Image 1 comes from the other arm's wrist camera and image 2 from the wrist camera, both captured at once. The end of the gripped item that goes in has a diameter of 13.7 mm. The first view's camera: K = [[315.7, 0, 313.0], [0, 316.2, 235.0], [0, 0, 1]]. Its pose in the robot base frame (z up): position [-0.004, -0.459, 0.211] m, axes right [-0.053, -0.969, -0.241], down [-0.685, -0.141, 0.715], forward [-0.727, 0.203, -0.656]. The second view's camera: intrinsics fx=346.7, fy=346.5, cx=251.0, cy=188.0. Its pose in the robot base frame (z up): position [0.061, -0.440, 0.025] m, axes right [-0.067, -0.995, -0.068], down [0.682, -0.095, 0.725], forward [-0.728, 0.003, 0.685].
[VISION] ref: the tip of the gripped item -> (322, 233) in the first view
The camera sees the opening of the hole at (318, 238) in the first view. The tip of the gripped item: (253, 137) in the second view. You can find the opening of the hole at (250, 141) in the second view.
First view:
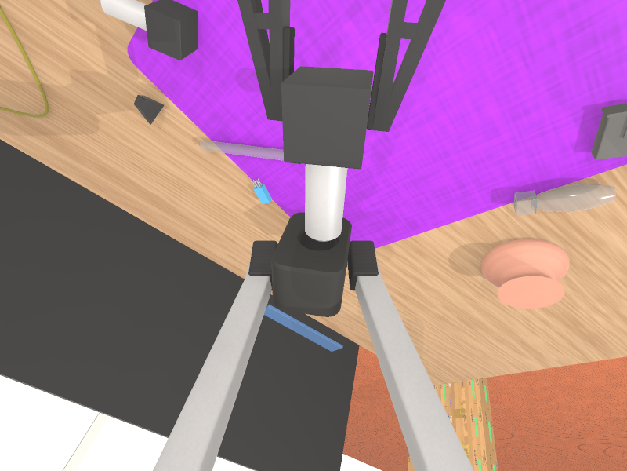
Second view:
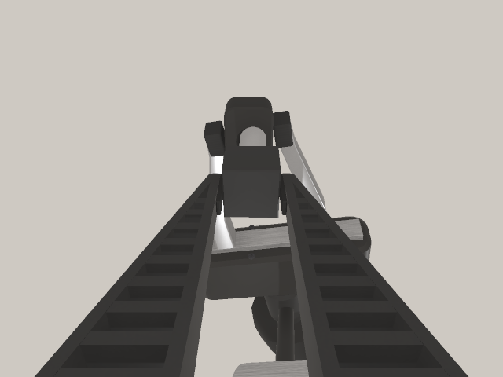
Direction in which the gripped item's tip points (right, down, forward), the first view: [-0.03, 0.80, 0.61]
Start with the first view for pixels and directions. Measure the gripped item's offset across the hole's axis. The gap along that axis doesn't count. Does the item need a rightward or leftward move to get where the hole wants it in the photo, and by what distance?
Leftward, 1.7 mm
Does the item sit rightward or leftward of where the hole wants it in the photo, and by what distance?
Rightward, 1.7 mm
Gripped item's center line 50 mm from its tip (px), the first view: (330, 92)
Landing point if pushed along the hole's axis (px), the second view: (253, 137)
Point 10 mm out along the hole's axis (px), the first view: (319, 215)
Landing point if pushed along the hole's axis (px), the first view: (322, 234)
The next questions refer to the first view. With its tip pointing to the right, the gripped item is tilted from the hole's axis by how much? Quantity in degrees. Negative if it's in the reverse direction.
1
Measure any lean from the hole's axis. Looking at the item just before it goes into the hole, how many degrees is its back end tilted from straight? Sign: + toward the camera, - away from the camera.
+3°
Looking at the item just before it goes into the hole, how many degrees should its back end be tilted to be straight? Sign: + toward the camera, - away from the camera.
-3°
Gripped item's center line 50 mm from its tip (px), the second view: (251, 189)
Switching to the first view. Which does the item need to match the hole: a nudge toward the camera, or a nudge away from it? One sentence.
It needs a nudge toward the camera.
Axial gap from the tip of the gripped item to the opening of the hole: 0.4 mm
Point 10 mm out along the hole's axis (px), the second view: (250, 149)
